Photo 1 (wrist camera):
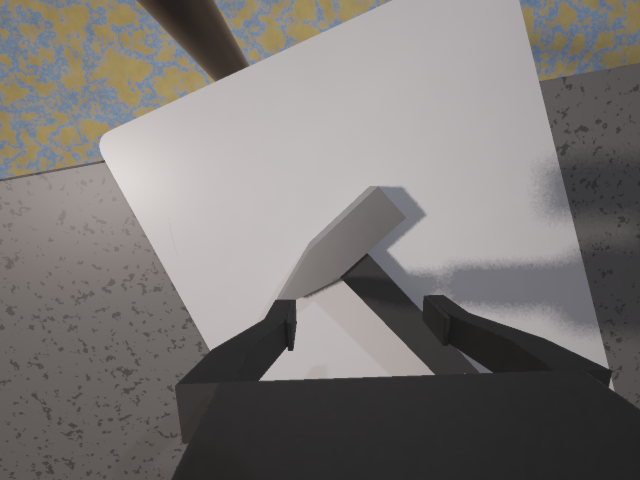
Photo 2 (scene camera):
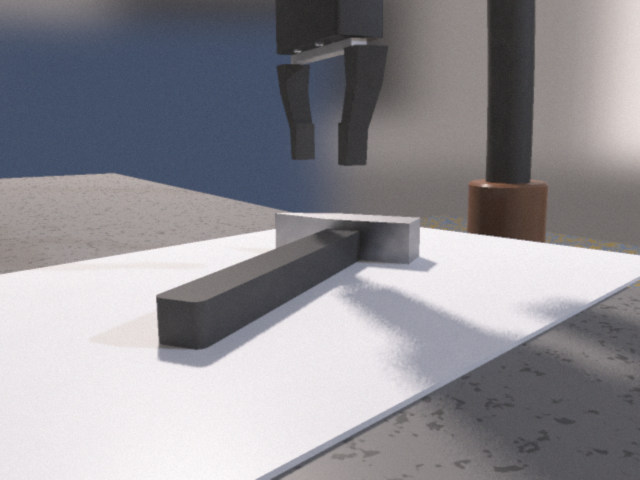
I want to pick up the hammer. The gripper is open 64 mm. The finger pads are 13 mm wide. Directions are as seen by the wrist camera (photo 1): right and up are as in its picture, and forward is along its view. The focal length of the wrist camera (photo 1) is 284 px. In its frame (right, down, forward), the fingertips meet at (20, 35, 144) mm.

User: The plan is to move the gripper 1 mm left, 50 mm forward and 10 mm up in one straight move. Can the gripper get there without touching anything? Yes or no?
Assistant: No

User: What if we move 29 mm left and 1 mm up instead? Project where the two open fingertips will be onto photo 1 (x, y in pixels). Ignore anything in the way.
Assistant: (238, 308) and (364, 304)

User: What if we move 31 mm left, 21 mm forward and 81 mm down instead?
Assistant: (246, 443) and (356, 439)
